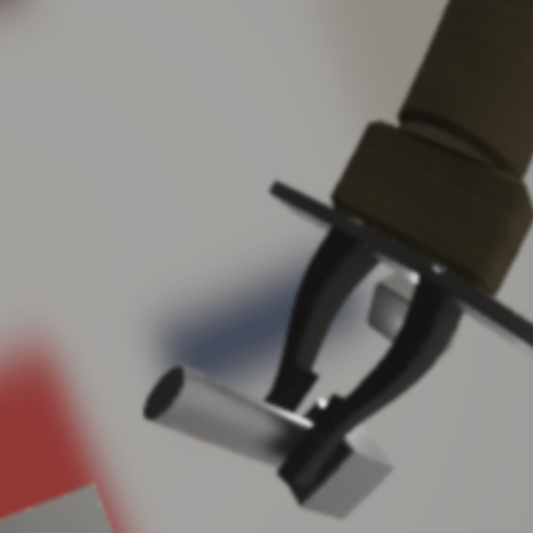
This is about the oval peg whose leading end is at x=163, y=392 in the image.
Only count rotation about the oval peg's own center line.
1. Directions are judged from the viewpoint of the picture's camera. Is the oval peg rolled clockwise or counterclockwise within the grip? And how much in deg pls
9° clockwise
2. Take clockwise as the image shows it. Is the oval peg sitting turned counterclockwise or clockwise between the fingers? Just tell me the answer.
Clockwise
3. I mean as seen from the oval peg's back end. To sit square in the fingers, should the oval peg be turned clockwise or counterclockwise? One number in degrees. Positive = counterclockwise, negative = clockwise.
-9
